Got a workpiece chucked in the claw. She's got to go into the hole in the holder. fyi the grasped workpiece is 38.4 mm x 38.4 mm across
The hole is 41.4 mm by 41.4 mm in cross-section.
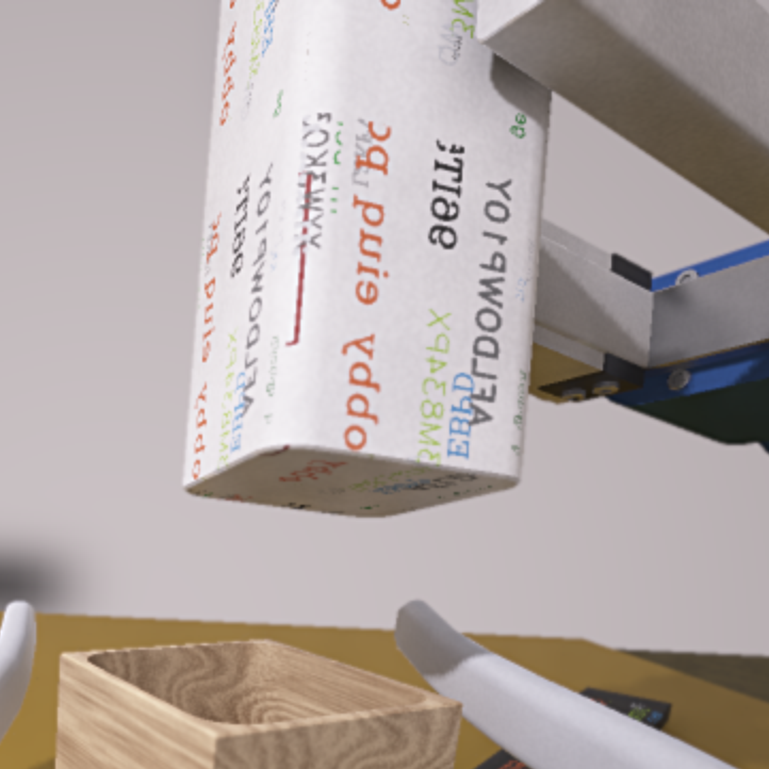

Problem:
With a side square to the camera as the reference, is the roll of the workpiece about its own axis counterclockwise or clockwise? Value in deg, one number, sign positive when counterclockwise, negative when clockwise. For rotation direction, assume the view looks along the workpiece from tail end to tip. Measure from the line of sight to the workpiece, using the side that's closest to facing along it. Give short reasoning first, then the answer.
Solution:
Across its tip, its midline runs from (220, 472) to (443, 504)
Square to the camera, that would run from (211, 485) to (470, 492)
So it's rolled about 29° counterclockwise
So: 29
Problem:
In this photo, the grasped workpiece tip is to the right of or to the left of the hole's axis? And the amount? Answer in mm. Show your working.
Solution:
Tip at (336, 489), hole at (248, 675)
Gap along the axis ≈ 29.3 mm
Pushed straight in, it lands at (315, 678)
Its miss has a component of 66.3 px right
Scale that way ≈ 6.51 px/mm
Offset = 66.3 / 6.51 = 10.2 mm
So: 10.2 mm right
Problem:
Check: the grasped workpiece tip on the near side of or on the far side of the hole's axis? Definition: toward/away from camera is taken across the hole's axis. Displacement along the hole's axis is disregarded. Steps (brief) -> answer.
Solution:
Tip at (336, 489), hole at (248, 675)
Gap along the axis ≈ 29.3 mm
Pushed straight in, it lands at (315, 678)
Its miss has a component of 4.5 px to the far side
Scale that way ≈ 1.51 px/mm
Offset = 4.5 / 1.51 = 3.0 mm
So: far side
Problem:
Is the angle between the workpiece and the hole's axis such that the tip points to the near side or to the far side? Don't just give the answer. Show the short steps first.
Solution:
If it were straight, the workpiece would be seen about 89° from end-on
It's seen about 102° from end-on
Its tail end leans 102 - 89 = 13° to the far side, so its tip points to the near side
So: near side
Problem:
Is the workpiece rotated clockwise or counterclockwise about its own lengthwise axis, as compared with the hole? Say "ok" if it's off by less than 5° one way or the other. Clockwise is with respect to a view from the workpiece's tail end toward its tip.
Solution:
clockwise
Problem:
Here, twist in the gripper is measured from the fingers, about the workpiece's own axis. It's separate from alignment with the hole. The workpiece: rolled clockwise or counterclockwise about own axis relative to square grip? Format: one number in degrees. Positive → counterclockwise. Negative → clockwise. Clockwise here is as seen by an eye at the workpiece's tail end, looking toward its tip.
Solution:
-15
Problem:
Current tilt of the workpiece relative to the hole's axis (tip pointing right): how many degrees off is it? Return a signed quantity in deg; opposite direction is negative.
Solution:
1
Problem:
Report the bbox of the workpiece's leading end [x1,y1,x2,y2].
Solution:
[176, 444, 534, 519]
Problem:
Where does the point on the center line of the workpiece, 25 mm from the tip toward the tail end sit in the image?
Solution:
(349, 322)
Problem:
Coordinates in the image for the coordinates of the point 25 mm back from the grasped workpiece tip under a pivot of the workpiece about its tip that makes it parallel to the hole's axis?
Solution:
(356, 311)
